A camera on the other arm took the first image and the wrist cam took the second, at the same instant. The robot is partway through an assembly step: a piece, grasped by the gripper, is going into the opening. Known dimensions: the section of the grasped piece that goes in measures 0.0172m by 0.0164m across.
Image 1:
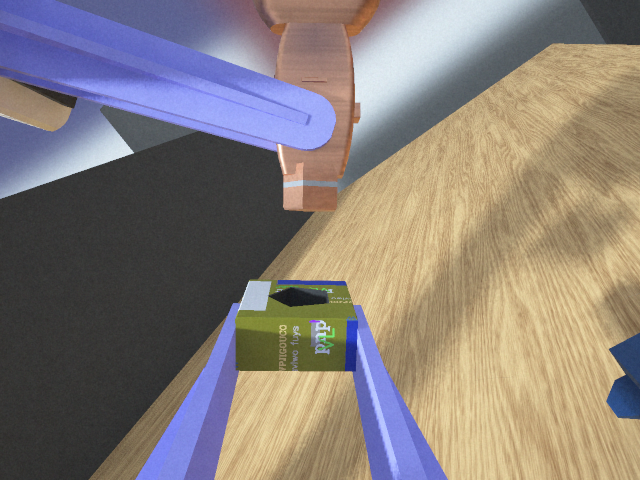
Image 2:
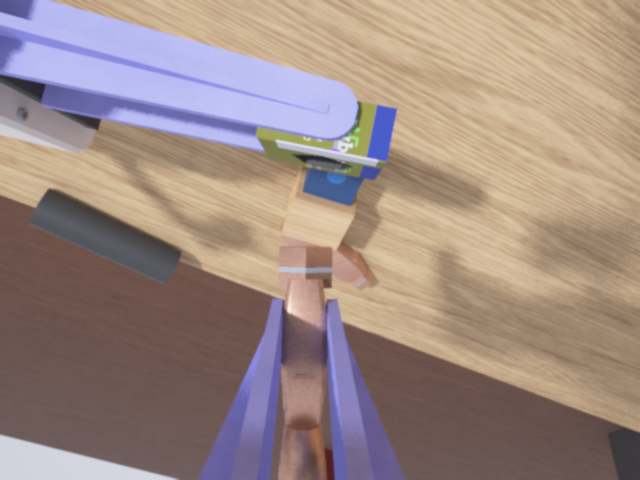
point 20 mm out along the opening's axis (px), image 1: (302, 234)
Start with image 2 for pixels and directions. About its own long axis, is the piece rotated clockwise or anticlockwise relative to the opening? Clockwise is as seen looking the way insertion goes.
clockwise
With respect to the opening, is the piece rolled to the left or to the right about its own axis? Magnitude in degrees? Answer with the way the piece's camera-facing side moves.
right, 2 degrees
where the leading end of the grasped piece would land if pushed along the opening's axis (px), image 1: (310, 296)
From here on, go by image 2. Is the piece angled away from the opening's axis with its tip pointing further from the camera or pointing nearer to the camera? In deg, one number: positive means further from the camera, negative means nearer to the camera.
1
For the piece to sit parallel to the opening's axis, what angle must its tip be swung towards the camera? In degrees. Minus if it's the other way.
1
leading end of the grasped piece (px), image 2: (306, 246)
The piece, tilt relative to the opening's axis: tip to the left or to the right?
left
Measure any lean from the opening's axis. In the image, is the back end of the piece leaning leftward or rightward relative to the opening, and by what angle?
Rightward, 10°
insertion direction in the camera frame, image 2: [0.20, -0.98, 0.02]
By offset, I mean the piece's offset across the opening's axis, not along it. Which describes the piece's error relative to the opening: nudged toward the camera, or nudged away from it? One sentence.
It's nudged away from the camera.
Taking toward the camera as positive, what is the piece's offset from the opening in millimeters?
-3.0 mm
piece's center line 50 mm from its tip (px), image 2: (303, 399)
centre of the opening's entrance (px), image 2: (322, 162)
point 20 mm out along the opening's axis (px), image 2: (310, 222)
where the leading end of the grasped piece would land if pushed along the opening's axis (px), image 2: (322, 163)
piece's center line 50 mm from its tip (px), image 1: (315, 46)
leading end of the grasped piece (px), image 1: (312, 210)
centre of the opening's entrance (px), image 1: (300, 296)
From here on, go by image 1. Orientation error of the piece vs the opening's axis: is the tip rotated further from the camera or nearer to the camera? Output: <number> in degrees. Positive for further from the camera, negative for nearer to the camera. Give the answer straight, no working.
-10
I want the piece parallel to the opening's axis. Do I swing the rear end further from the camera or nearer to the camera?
nearer
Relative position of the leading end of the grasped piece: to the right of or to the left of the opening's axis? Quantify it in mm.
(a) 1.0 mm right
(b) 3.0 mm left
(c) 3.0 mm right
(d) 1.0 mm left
c
